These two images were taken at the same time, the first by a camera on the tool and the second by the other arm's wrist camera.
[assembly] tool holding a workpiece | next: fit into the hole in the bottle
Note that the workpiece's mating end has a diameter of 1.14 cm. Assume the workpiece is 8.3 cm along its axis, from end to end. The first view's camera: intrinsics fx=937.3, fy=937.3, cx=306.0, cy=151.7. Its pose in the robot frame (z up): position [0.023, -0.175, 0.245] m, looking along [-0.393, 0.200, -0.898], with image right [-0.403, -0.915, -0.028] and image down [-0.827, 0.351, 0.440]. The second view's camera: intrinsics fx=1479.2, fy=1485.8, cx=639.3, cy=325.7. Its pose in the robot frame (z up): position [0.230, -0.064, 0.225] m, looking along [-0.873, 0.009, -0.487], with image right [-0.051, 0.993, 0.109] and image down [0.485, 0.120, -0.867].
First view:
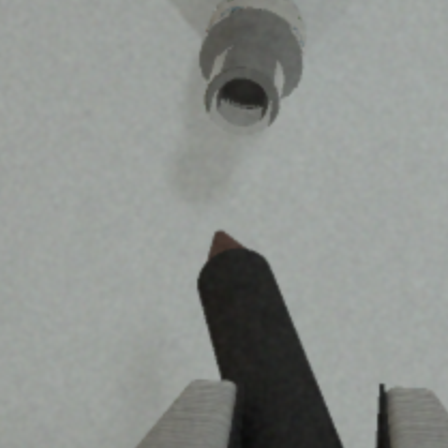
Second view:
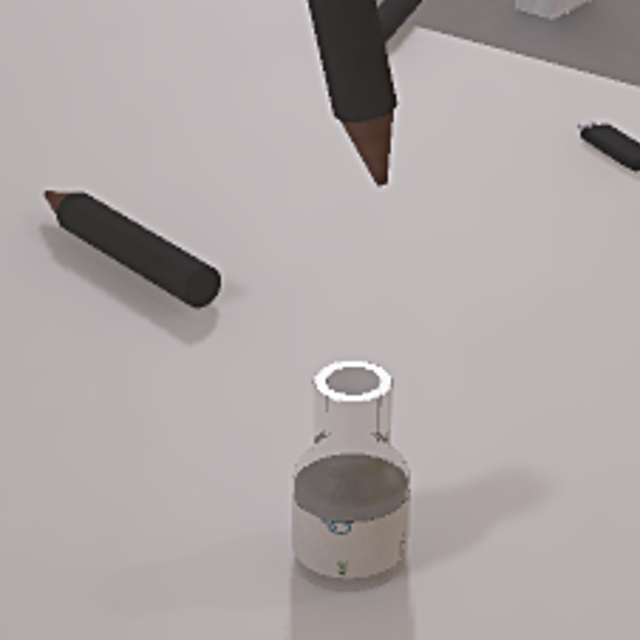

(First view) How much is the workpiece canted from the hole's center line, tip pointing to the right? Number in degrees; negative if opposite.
-15
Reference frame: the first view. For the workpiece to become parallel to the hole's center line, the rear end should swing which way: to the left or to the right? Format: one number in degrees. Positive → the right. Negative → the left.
-15
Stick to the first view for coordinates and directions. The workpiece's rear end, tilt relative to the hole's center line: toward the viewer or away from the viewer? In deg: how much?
toward, 4 degrees
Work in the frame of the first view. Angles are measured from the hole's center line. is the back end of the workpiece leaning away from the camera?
no
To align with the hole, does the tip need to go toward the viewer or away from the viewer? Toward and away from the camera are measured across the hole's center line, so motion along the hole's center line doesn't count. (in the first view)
toward
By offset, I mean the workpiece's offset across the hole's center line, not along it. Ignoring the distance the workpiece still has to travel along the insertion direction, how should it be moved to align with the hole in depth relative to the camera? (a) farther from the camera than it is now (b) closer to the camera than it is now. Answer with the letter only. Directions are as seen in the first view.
b
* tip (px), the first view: (219, 235)
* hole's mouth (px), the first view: (242, 102)
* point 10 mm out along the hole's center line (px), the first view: (238, 120)
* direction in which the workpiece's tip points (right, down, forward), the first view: [-0.25, -0.42, 0.87]
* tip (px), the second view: (382, 184)
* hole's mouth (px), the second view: (353, 380)
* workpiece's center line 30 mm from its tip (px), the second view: (351, 42)
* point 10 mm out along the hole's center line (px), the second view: (354, 341)
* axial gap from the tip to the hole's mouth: 4.5 cm
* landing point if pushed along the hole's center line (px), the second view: (377, 365)
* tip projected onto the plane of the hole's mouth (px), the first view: (241, 135)
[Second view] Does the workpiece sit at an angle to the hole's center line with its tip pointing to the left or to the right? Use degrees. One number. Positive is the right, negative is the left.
+13
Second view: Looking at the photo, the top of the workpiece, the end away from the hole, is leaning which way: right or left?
left
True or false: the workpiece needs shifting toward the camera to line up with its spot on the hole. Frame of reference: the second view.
True
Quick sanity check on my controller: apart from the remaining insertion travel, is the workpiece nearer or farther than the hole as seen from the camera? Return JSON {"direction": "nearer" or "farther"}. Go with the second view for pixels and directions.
{"direction": "farther"}
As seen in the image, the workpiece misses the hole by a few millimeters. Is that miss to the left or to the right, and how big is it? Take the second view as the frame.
To the right, 5 mm
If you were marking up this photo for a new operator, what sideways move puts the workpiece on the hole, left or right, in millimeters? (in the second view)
Left, 5 mm
